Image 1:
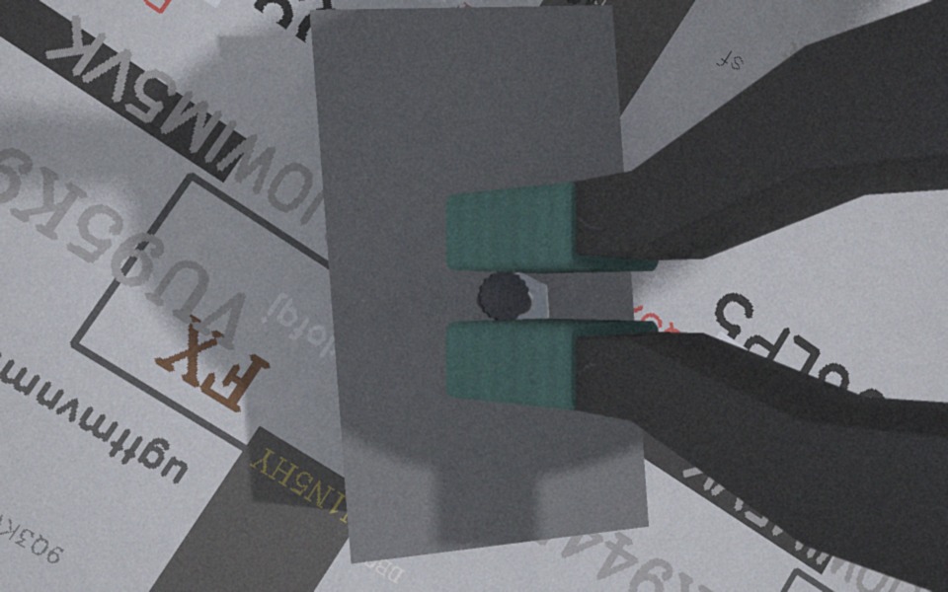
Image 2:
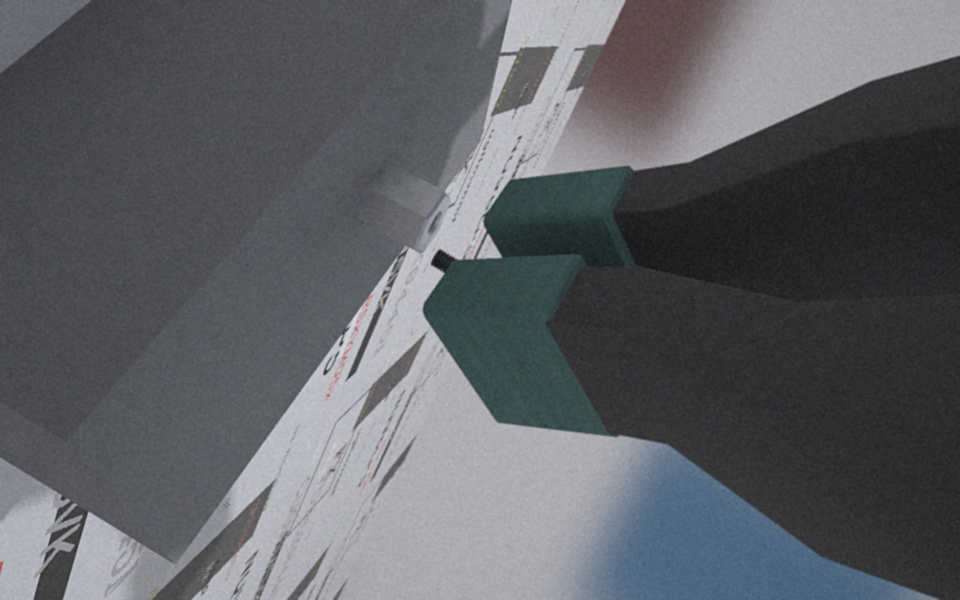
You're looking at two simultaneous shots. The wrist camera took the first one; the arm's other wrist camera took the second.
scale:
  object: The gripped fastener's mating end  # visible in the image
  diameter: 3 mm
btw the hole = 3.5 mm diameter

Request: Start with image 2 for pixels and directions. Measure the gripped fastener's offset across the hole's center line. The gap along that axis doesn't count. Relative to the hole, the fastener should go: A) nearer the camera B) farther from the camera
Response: A
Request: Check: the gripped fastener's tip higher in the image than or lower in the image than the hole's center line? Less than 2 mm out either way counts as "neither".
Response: lower
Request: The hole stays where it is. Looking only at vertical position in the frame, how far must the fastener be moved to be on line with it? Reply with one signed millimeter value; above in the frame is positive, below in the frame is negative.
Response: +4.1 mm
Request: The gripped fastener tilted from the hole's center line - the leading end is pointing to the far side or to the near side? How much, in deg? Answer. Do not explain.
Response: far side, 2°
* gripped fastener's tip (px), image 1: (485, 301)
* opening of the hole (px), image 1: (521, 303)
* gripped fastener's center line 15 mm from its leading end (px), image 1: (503, 296)
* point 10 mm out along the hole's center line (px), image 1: (536, 303)
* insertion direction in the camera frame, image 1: [-0.16, 0.00, 0.99]
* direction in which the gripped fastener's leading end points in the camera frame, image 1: [-0.16, 0.05, 0.99]
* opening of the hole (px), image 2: (434, 224)
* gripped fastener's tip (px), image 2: (435, 256)
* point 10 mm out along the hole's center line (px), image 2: (496, 257)
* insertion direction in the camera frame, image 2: [-0.87, -0.47, 0.11]
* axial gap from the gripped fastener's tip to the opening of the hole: 1.3 mm
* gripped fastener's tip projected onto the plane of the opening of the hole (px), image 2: (427, 252)
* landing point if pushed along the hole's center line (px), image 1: (483, 300)
